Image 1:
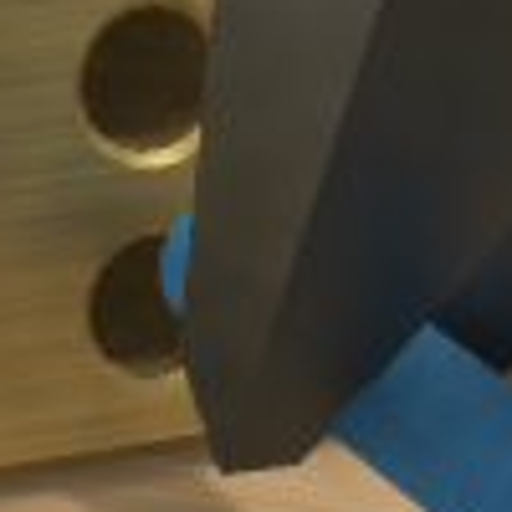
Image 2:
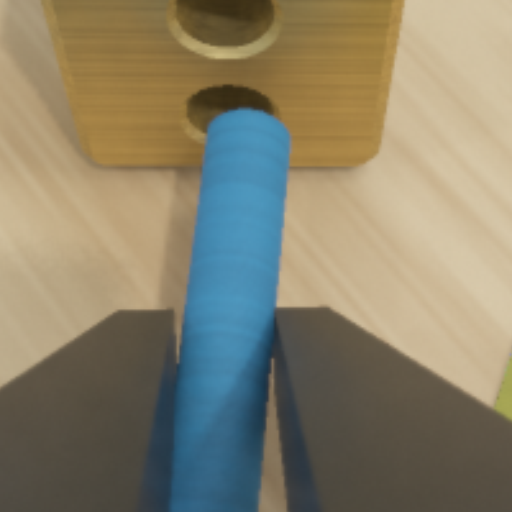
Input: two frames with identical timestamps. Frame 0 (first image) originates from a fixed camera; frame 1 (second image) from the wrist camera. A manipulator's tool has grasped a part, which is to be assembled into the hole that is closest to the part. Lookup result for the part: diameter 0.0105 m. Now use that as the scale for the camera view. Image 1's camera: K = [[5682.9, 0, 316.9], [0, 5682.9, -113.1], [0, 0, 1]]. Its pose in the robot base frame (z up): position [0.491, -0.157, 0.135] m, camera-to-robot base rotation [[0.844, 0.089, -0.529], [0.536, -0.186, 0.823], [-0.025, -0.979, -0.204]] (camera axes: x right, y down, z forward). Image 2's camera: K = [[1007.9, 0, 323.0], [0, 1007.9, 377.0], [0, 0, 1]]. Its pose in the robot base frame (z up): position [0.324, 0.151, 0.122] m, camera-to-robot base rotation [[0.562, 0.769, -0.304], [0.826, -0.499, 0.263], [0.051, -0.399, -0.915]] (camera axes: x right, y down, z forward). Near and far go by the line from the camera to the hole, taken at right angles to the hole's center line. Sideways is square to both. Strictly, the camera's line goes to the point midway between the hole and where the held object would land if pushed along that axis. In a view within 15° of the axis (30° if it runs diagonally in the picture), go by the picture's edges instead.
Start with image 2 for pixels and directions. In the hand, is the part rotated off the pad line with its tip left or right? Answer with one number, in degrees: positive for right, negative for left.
+7
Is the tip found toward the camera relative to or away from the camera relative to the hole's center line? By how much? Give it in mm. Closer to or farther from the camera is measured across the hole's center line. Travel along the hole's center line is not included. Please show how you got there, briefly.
Image 2: tip at (249, 130), hole at (230, 118)
Image 1: tip at (220, 260), hole at (161, 309)
Let g be the gap along the axis, d the offset away from image 2's camera, and s the offset to the right in image 2
s ≈ 2.5 mm
In image 2 it looks 1.4 mm out along the axis: 0.79 g + 0.61 d - 0.01 s = 1.4
In image 1 it looks -5.5 mm across the axis (down is positive): 0.82 d - 0.57 s = -5.5
Solving: g = 5.6 mm, d = -5.0 mm
So: Toward, 5.0 mm
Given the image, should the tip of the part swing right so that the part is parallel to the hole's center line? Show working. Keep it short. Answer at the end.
Tip at (249, 130)
30 mm back along its center line: (226, 346)
If it were straight, that would be at (250, 347)
The difference has a component of 24.1 px left
At about 8.85 px/mm, that's 24.1 / 8.85 = 2.7 mm
Its back end leans asin(2.7 / 30) = 5° that way, so its tip points right
So: No
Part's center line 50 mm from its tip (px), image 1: (458, 439)
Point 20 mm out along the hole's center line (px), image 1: (269, 373)
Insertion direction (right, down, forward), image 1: [-0.42, -0.17, 0.89]
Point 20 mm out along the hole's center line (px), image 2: (229, 250)
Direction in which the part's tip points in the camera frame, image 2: [0.06, -0.91, 0.40]
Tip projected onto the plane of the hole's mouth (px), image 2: (249, 94)
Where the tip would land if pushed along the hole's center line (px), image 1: (191, 243)
